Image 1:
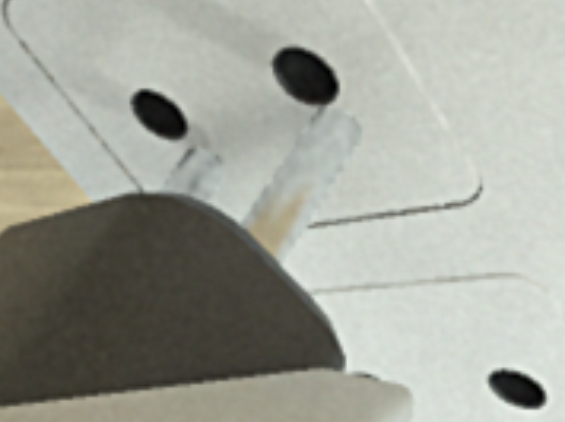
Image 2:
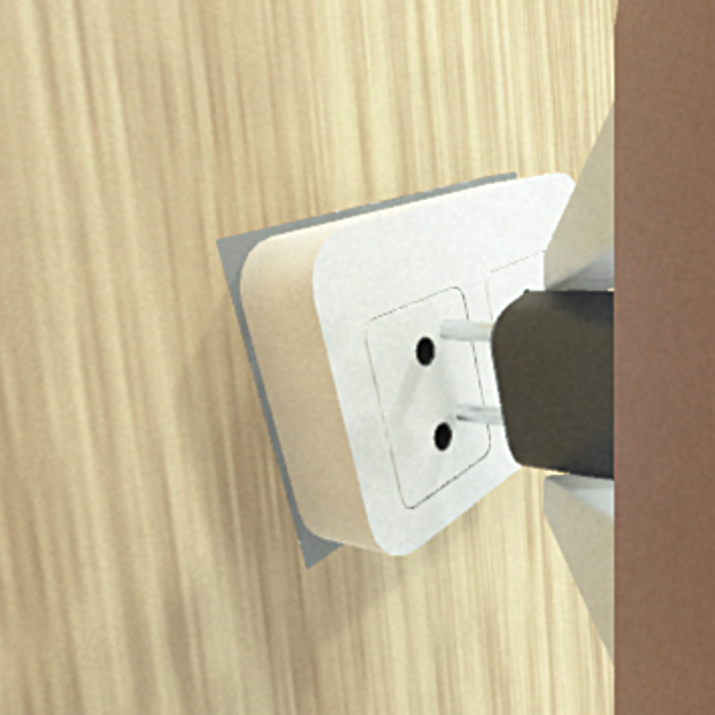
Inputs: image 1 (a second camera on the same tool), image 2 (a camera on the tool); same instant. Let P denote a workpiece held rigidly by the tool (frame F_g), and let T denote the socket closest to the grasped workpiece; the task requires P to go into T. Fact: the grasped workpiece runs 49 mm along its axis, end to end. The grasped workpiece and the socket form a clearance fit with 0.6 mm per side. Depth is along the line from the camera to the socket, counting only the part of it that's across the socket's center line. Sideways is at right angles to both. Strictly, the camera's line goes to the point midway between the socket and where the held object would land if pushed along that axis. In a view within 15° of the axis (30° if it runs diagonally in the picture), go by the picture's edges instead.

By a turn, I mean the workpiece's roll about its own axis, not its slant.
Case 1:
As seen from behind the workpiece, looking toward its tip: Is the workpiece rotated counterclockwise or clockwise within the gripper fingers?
counterclockwise
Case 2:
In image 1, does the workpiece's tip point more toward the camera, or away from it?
away
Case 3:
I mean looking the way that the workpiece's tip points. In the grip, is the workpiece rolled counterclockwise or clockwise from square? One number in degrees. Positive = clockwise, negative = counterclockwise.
-26
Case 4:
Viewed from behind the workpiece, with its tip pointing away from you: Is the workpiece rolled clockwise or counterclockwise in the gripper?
counterclockwise
